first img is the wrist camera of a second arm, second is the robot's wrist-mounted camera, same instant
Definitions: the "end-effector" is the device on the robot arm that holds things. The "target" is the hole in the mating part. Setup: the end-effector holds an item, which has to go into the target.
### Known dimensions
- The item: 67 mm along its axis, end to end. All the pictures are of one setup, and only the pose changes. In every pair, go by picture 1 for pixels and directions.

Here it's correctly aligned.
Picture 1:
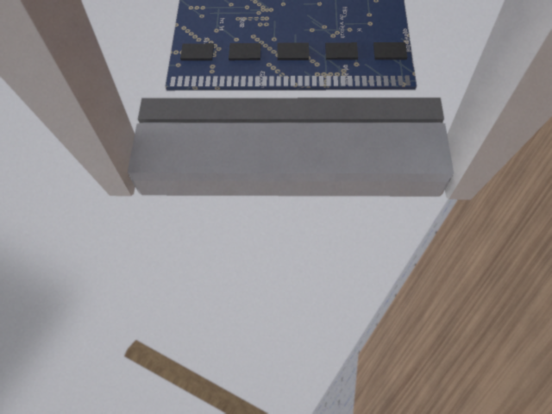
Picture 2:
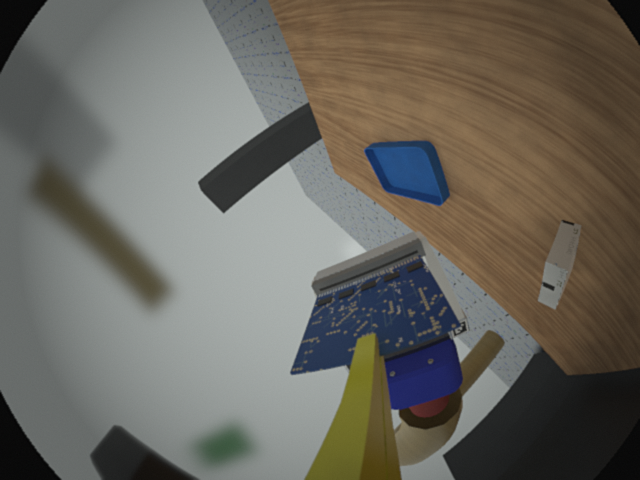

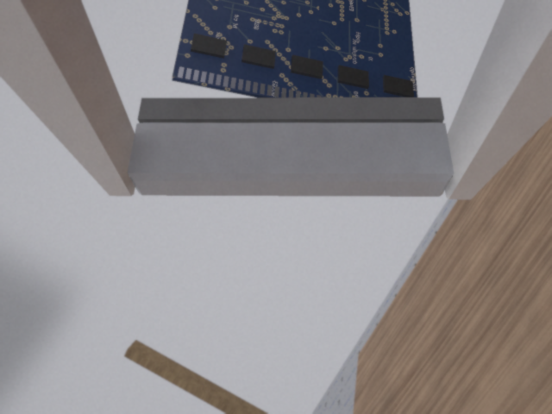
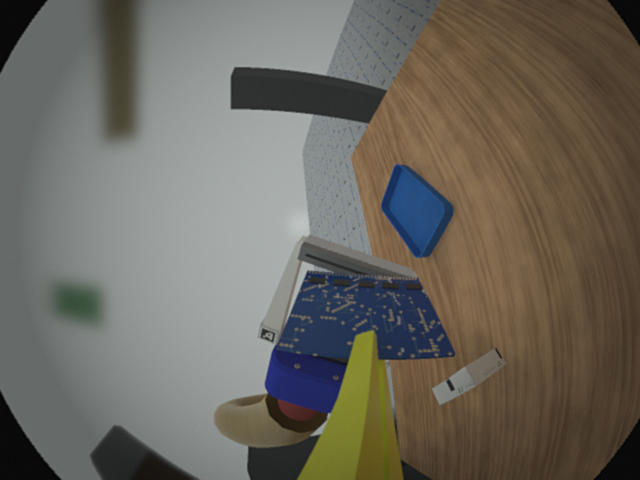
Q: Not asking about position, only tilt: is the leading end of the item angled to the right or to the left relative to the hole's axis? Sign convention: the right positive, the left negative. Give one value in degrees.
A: -2.5
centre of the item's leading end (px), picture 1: (301, 105)
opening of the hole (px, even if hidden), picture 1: (289, 110)

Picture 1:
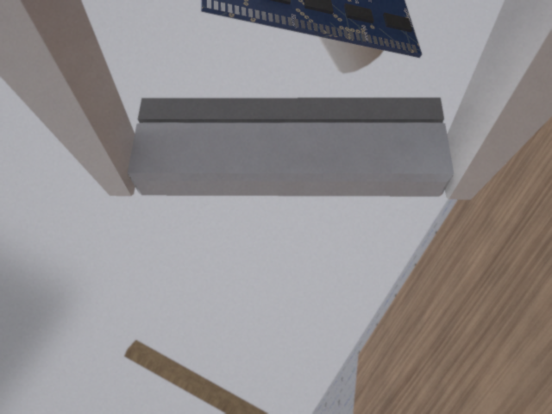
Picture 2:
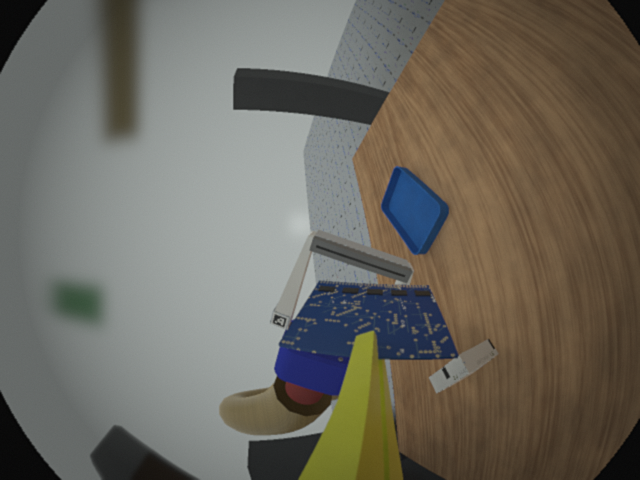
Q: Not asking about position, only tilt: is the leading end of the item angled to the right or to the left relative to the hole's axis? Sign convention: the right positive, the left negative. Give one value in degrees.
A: +5.4
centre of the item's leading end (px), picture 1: (319, 34)
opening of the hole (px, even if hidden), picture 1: (289, 110)

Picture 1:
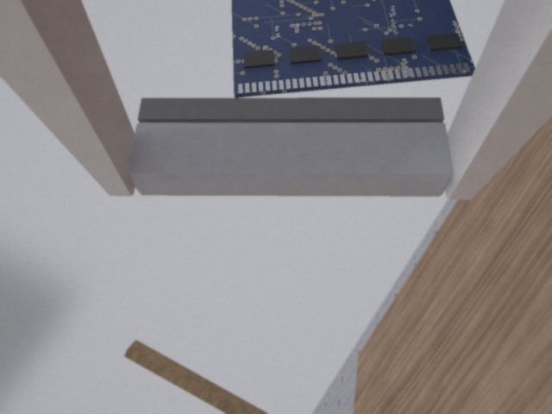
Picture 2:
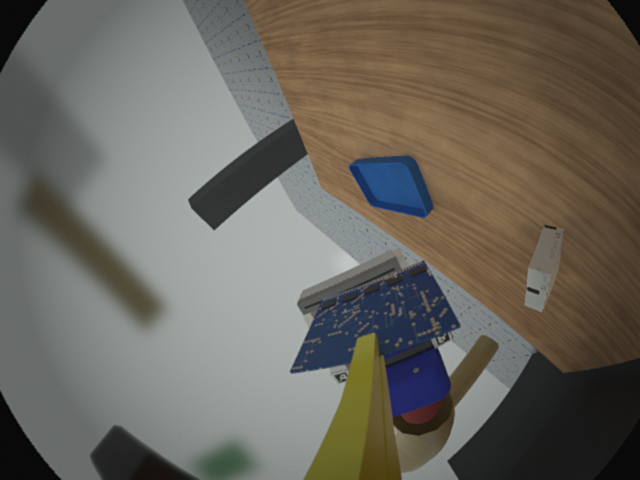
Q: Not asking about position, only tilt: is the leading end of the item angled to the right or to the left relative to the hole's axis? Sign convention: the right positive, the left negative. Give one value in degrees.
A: +5.1
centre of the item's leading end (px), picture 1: (354, 85)
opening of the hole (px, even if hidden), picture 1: (289, 110)
